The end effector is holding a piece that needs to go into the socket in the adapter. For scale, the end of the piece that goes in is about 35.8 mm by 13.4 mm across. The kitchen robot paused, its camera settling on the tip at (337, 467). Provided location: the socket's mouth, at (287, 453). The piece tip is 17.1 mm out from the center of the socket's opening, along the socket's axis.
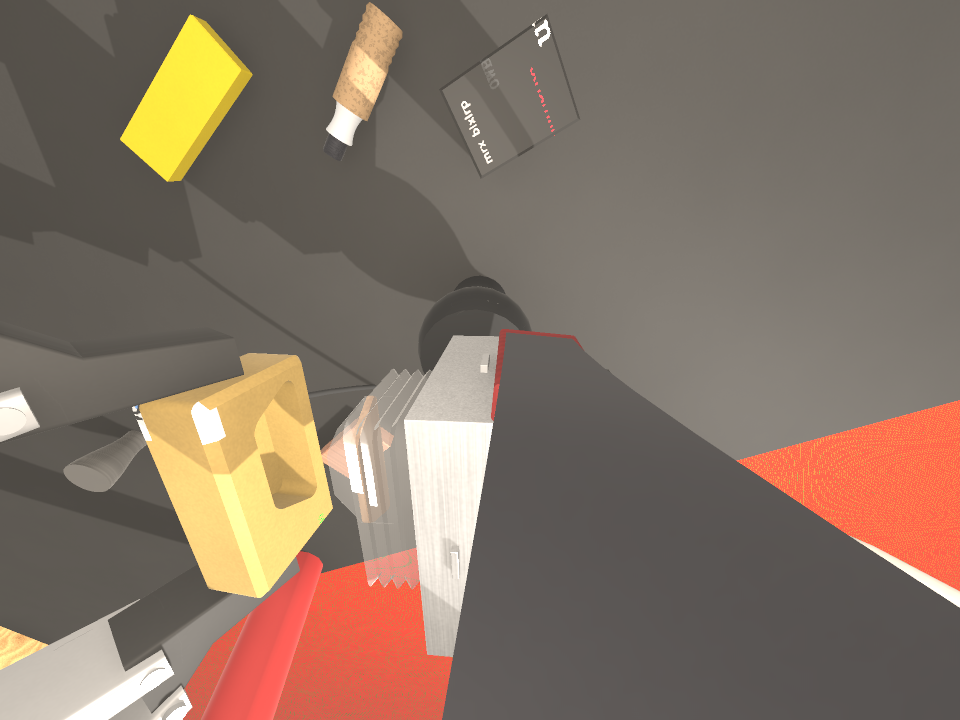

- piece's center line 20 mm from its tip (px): (413, 470)
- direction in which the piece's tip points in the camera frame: [-1.00, -0.02, 0.08]
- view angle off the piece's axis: 64 degrees
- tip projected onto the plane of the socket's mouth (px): (279, 461)
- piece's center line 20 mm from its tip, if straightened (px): (410, 475)

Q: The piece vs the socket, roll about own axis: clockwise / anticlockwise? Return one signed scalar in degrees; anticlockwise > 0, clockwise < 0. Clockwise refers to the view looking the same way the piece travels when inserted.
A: 0

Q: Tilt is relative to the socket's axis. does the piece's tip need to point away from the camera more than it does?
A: yes

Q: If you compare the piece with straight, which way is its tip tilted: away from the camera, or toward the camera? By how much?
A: Toward the camera, 4 degrees

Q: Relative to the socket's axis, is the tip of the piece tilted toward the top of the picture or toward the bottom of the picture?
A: down

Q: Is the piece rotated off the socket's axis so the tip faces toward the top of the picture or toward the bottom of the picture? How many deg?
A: 3 degrees down

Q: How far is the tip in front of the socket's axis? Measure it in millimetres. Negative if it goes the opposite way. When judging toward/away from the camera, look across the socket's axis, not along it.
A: +2.4

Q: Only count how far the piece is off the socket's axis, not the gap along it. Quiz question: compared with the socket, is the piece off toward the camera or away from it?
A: Toward it

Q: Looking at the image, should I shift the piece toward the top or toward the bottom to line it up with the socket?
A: Shift it toward the top of the image.
